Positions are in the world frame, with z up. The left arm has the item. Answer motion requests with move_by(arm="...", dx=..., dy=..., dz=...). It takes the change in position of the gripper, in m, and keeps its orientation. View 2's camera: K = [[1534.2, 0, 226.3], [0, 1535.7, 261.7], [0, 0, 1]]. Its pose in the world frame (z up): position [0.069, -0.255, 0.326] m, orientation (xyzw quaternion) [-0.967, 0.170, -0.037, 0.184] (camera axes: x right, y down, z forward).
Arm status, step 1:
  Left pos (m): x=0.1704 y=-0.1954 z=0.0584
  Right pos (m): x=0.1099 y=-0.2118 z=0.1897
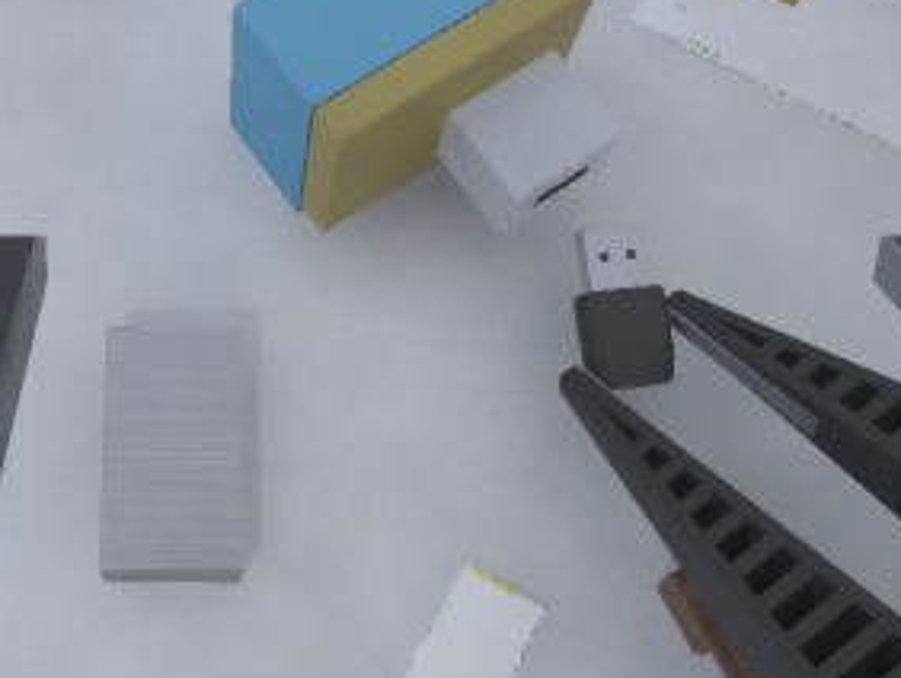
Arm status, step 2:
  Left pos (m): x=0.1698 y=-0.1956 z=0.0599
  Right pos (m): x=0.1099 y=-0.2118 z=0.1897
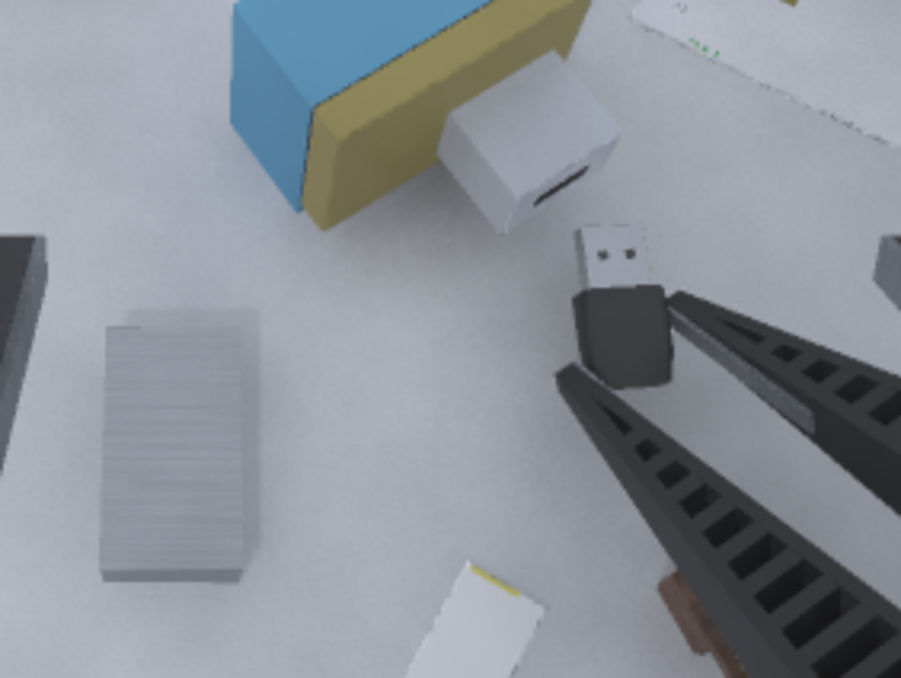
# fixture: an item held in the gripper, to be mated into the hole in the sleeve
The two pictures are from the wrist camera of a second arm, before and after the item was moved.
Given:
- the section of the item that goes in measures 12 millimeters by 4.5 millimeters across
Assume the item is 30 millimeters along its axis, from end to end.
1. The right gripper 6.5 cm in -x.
move_by(arm="right", dx=-0.0650, dy=0.0000, dz=0.0000)
